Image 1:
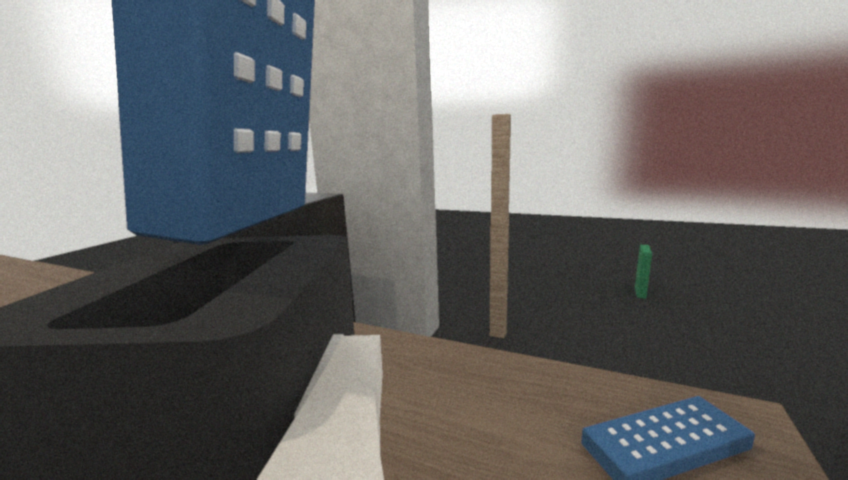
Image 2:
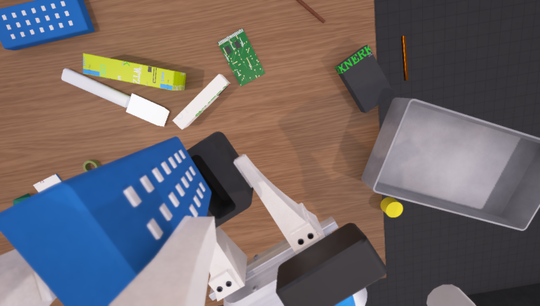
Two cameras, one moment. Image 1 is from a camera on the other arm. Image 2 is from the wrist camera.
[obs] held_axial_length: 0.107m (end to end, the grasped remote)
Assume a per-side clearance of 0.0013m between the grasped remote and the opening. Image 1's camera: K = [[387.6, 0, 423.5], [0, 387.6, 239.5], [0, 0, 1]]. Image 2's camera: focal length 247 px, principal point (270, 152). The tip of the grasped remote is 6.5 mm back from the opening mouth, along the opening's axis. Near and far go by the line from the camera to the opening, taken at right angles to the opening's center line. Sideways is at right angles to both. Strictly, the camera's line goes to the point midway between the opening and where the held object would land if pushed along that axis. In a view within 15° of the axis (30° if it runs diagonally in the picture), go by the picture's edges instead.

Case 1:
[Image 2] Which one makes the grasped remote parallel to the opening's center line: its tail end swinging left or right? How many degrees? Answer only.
left, 8°
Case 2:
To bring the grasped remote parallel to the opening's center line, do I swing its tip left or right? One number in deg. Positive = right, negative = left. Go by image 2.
8
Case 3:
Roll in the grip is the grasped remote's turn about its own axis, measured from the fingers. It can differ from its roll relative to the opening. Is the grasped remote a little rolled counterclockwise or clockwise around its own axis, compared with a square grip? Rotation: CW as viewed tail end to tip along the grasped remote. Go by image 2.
counterclockwise
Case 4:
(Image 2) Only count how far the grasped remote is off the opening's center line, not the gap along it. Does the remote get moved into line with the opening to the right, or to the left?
right
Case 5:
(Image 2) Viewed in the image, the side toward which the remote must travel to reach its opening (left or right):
Right
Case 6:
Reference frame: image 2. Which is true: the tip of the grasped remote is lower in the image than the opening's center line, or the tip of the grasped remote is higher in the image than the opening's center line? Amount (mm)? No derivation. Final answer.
higher, 13.6 mm
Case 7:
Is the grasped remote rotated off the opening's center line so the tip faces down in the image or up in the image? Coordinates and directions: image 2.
down
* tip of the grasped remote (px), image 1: (236, 217)
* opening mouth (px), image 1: (207, 270)
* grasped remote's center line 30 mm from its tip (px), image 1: (236, 68)
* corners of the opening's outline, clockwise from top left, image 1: (29, 330), (223, 242), (298, 240), (174, 326)
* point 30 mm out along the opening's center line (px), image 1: (177, 88)
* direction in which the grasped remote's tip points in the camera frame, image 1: [-0.12, 0.96, 0.25]
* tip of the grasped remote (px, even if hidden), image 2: (185, 170)
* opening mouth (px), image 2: (207, 187)
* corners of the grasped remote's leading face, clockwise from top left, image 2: (157, 147), (176, 137), (210, 192), (192, 202)
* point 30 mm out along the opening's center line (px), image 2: (195, 207)
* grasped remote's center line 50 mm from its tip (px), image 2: (165, 196)
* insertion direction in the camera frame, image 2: [-0.02, -0.21, 0.98]
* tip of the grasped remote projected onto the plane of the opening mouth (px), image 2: (188, 168)
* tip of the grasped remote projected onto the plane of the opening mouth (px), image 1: (240, 246)
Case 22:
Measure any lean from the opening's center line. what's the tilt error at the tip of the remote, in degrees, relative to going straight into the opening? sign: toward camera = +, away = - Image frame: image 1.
-6°
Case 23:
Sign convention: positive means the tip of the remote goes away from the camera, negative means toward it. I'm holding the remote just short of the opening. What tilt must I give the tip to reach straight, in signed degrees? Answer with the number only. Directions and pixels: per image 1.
-6
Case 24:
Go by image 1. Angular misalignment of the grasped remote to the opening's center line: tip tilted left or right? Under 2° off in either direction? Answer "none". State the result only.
left
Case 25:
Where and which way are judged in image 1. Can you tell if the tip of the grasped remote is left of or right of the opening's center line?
right
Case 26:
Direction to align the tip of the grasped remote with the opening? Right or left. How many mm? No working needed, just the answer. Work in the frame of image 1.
left, 6.3 mm
